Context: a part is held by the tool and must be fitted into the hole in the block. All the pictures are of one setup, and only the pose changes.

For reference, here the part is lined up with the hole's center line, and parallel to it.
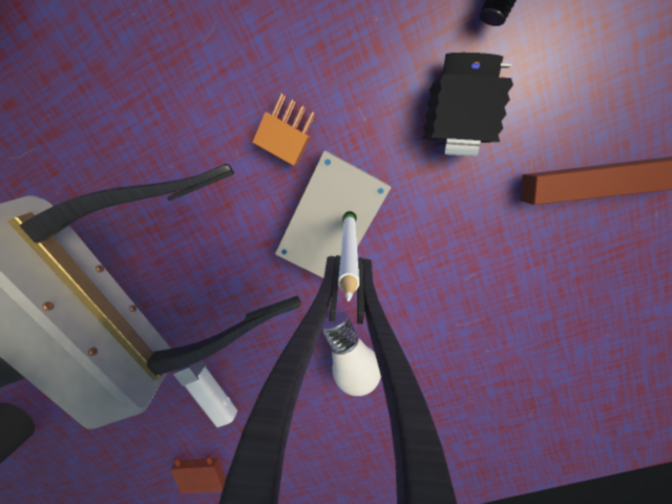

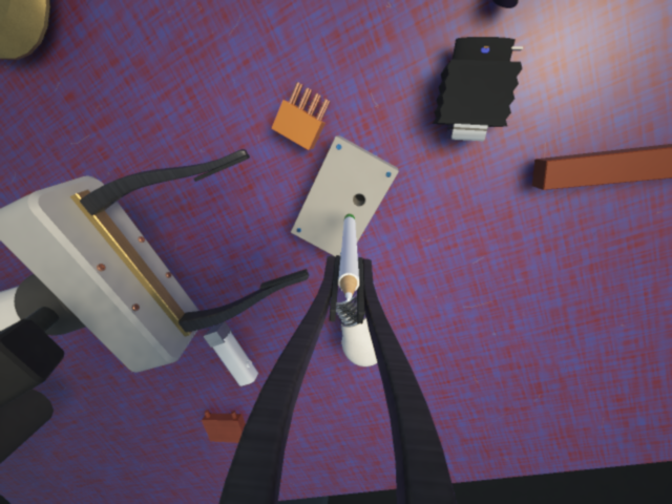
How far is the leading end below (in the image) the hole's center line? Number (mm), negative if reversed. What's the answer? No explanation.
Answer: +9.1
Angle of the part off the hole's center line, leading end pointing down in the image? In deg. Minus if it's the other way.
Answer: +3.0
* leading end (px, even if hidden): (349, 218)
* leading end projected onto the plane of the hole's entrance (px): (352, 211)

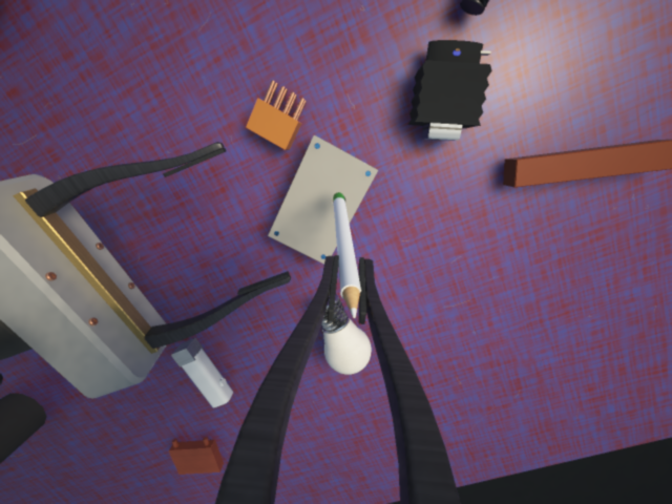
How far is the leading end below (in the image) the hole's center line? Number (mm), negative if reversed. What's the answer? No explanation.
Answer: -5.0
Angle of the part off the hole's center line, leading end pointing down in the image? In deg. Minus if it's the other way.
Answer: -10.3
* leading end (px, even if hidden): (338, 197)
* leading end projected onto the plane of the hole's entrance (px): (339, 193)

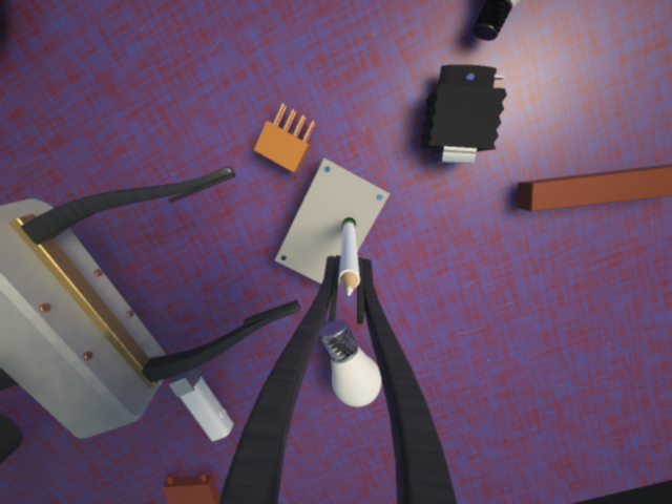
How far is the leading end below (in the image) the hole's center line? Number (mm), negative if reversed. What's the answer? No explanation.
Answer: 0.0
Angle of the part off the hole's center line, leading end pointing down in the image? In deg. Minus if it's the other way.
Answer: 0.0
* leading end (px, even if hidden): (348, 224)
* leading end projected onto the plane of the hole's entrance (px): (348, 224)
